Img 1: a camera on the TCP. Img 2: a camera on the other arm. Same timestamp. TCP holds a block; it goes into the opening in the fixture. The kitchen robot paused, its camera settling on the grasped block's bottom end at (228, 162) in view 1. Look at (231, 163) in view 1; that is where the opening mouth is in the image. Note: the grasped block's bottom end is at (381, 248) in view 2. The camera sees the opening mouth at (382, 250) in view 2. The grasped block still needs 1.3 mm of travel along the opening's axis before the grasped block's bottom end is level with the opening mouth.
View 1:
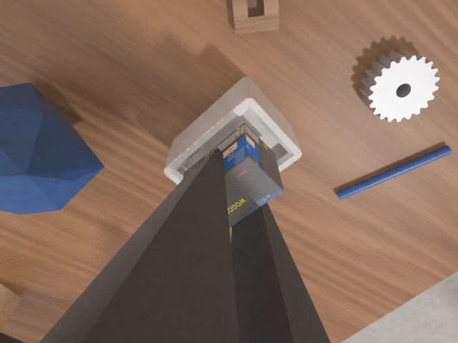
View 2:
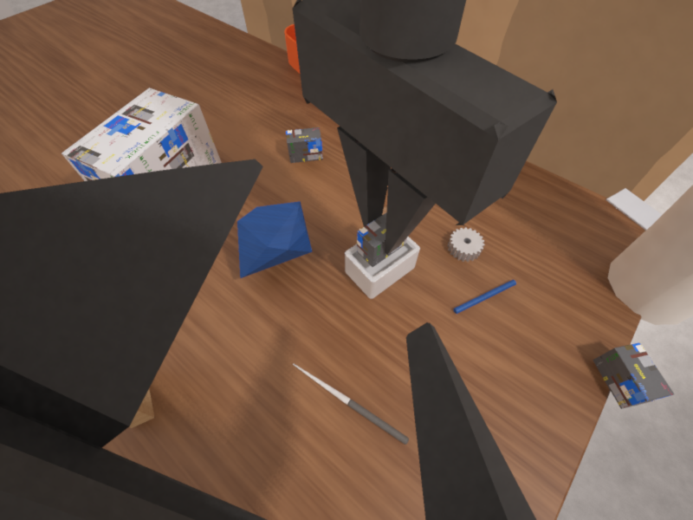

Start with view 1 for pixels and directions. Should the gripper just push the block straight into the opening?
Yes. It's lined up and straight, so guide it straight in.
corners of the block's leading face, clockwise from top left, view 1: (184, 172), (244, 122), (274, 153), (215, 198)
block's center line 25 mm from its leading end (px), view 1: (228, 194)
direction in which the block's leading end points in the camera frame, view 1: [0.00, -0.54, 0.84]
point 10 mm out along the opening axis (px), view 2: (383, 243)
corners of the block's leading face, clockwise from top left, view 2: (356, 251), (389, 229), (405, 244), (372, 267)
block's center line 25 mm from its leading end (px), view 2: (383, 230)
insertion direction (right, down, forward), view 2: [0.01, 0.54, 0.84]
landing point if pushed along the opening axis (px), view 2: (381, 249)
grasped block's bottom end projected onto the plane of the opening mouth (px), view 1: (228, 161)
